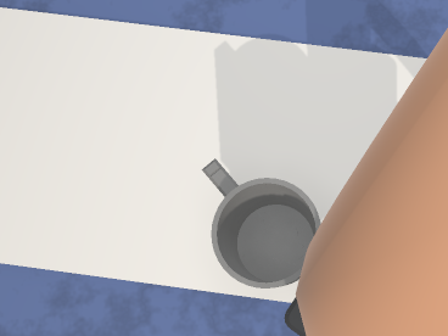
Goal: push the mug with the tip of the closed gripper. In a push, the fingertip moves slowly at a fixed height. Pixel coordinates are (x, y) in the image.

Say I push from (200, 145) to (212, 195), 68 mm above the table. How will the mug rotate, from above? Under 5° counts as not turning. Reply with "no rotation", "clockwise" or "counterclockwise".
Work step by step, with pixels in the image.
In the image, it goes mostly down.
The center of mass is at (266, 232).
The push's line passes left of the center of mass.
Pushing down, left of the center of mass, turns it counterclockwise.
Answer: counterclockwise
